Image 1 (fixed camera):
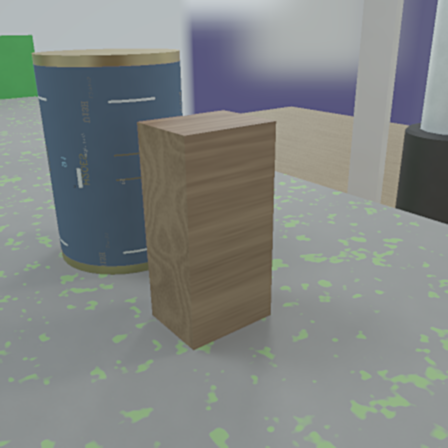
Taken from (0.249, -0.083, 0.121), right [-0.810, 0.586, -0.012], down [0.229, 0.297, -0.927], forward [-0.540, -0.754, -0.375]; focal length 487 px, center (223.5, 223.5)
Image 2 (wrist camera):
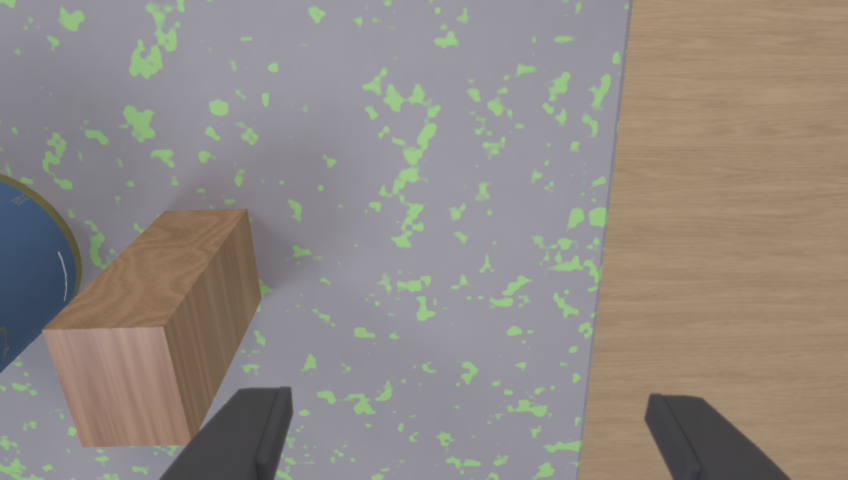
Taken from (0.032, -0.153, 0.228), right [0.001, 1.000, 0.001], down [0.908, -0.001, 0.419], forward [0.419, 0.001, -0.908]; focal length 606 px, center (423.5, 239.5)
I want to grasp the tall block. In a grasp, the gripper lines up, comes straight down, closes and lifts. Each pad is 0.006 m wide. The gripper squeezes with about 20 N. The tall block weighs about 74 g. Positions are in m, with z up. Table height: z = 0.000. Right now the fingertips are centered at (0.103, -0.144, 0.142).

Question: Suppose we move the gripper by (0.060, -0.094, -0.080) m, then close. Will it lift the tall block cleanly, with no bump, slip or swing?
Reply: Yes.

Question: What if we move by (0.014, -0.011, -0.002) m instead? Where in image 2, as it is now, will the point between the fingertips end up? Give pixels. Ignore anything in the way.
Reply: (410, 452)

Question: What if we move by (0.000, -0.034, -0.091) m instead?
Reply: (341, 210)

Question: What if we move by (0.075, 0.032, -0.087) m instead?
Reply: (534, 408)

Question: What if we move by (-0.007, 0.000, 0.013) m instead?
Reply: (477, 424)

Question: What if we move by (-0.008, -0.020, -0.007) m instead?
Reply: (357, 340)

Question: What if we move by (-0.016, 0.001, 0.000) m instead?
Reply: (480, 326)
